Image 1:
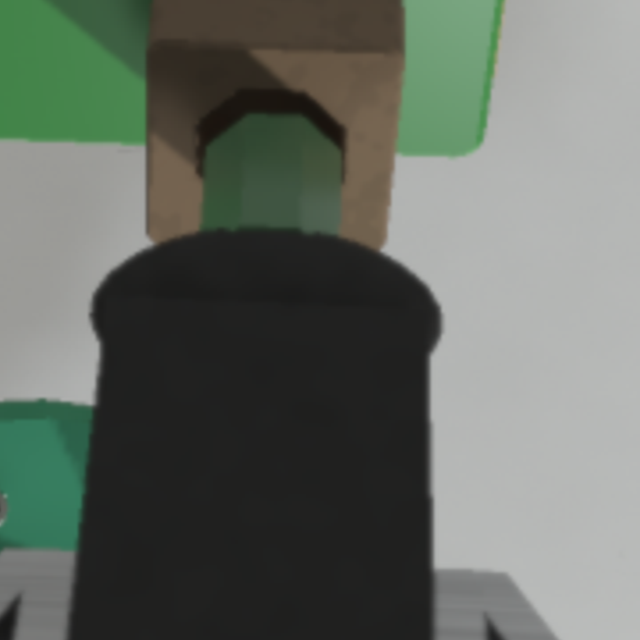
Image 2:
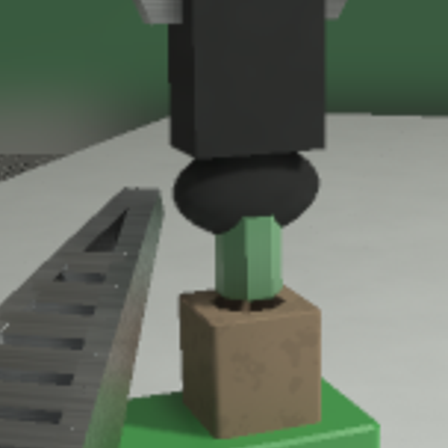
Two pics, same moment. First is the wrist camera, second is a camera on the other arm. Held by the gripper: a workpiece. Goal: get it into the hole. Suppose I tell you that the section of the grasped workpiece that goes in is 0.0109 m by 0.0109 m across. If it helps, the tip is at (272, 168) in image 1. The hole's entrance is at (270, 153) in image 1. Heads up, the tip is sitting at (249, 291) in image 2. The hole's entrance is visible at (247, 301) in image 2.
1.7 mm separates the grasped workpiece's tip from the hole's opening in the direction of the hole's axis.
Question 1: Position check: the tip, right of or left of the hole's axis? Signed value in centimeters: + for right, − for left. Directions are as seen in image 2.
0.03
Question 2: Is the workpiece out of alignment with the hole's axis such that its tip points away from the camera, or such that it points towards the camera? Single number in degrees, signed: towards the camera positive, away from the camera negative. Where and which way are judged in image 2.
0
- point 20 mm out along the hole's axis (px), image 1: (261, 313)
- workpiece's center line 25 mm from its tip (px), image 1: (262, 375)
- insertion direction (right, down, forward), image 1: [0.08, -0.76, 0.64]
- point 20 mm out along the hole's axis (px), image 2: (245, 189)
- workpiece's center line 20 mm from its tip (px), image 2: (247, 179)
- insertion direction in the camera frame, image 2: [0.00, 0.97, 0.25]
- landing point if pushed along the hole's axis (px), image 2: (249, 301)
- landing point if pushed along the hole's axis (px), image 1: (273, 155)
